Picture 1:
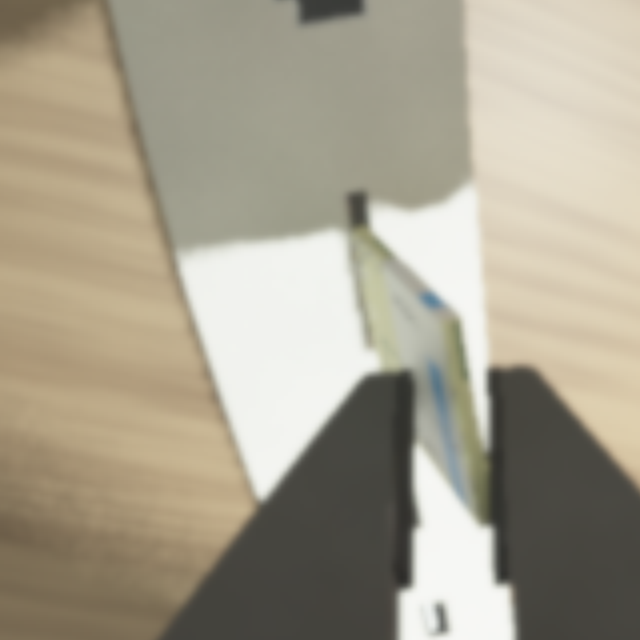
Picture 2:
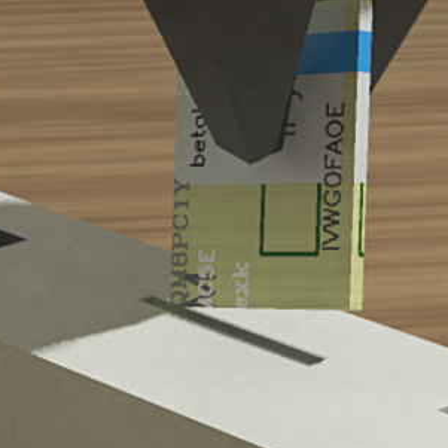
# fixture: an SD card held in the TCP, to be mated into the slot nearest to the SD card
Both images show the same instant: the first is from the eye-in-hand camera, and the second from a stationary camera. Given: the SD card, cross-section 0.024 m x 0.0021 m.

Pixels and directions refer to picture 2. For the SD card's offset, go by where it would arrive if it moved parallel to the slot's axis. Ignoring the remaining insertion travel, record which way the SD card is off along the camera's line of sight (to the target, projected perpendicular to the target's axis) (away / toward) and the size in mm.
Toward, 2.5 mm

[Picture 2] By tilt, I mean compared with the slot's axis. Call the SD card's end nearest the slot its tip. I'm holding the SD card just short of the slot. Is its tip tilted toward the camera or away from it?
Toward the camera.

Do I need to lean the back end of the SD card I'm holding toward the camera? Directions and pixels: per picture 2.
Yes.

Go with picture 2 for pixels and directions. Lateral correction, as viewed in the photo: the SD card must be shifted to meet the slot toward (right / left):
Left

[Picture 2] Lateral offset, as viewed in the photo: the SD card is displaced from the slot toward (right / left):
Right

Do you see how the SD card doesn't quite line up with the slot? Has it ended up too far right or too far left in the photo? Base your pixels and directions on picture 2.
It's ended up too far right.

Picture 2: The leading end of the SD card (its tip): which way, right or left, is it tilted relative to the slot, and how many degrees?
Right, 4°
